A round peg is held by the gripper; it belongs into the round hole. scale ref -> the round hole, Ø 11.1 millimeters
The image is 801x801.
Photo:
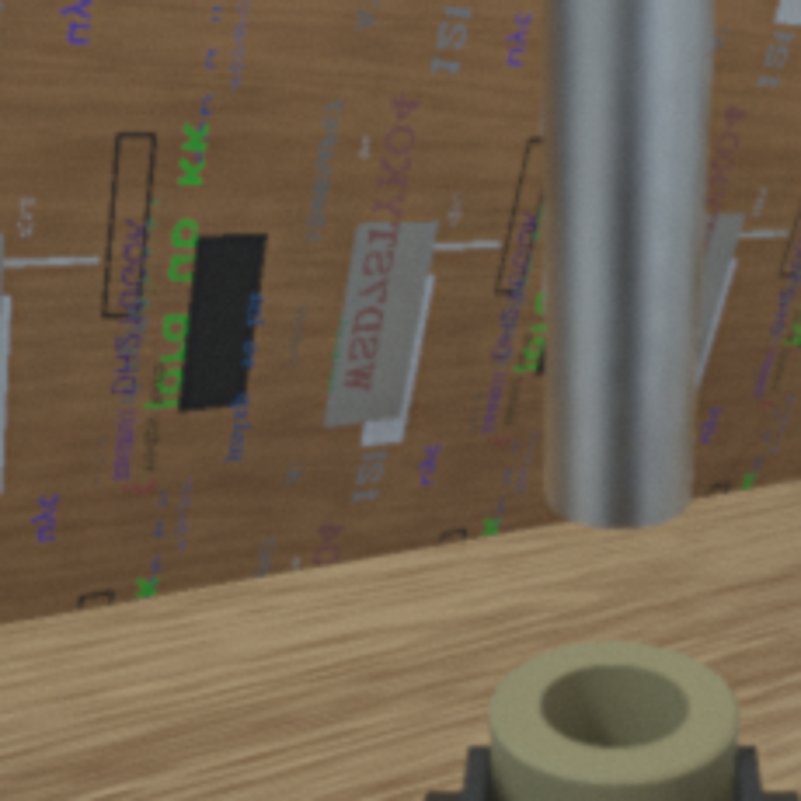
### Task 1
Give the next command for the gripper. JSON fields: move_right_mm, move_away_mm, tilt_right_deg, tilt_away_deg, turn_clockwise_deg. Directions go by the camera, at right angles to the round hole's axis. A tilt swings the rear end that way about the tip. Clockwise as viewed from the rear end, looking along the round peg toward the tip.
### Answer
{"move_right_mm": 0.0, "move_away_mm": 0.0, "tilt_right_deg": 0, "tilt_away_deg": 0, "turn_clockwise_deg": 0}
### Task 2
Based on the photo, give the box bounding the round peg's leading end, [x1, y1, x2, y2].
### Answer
[546, 461, 691, 529]
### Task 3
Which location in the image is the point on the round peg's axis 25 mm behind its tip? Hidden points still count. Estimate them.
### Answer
(626, 106)
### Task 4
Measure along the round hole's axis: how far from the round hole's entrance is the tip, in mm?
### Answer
17.1 mm
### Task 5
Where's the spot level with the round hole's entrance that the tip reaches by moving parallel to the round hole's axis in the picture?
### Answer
(614, 705)
